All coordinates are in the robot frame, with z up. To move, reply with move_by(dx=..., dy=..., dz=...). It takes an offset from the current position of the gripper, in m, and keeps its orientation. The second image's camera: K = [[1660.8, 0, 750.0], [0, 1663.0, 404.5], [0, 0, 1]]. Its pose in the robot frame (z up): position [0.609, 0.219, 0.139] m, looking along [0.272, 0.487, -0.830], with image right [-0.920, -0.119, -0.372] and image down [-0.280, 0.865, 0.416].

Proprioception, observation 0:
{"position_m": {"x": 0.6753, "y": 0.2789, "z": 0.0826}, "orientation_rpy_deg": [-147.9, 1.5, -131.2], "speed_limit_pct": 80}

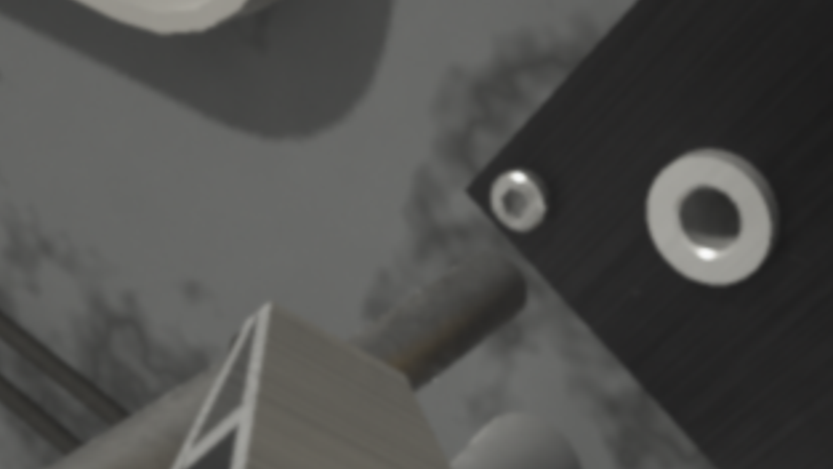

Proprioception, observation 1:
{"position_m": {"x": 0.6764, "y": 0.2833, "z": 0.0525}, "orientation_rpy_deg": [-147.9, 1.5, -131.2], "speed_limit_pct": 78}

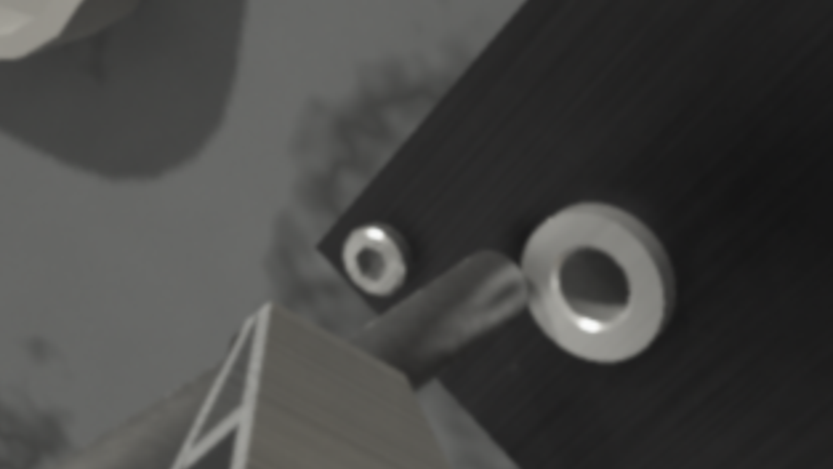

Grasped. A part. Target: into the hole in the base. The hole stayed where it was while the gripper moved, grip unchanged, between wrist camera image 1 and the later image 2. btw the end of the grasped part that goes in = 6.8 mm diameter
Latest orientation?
[-147.9, 1.5, -131.2]
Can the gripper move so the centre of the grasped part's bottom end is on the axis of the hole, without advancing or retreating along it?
move_by(dx=-0.0088, dy=-0.0016, dz=0.0000)
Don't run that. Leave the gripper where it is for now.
move_by(dx=0.0000, dy=0.0000, dz=0.0000)
